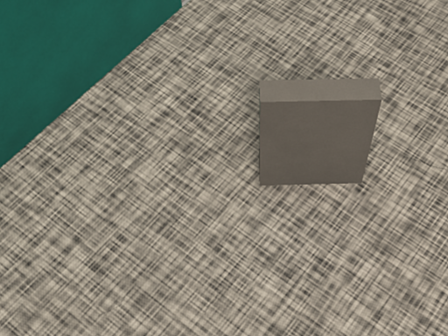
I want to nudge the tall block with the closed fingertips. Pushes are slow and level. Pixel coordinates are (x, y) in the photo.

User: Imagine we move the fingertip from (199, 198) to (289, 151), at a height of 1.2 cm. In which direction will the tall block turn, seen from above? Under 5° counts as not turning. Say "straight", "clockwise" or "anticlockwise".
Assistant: clockwise
